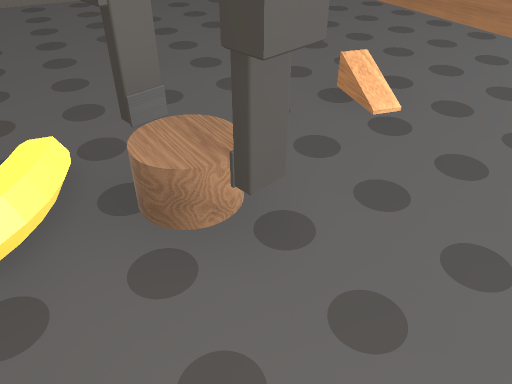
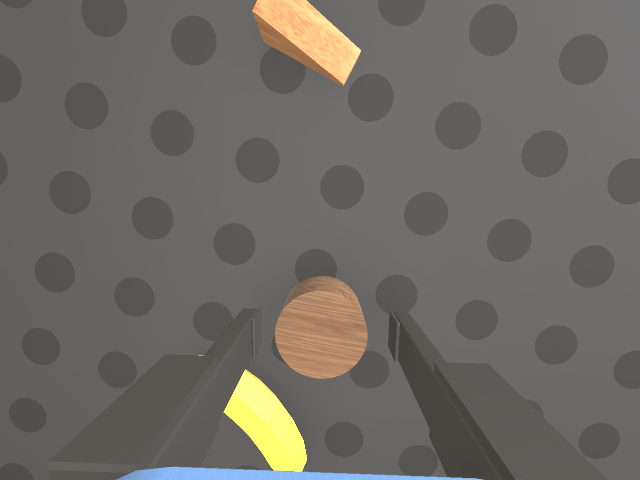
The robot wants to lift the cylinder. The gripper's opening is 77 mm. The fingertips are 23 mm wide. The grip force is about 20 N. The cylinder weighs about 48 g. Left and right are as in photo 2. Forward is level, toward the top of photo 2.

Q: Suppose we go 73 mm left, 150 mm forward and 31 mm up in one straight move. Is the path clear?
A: Yes.
